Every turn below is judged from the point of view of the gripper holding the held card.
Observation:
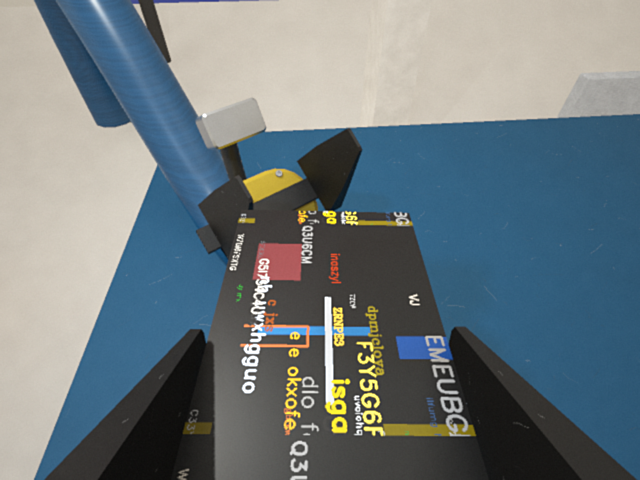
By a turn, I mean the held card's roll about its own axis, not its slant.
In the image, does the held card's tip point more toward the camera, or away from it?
Away

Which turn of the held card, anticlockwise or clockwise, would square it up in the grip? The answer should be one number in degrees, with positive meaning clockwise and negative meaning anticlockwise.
-1
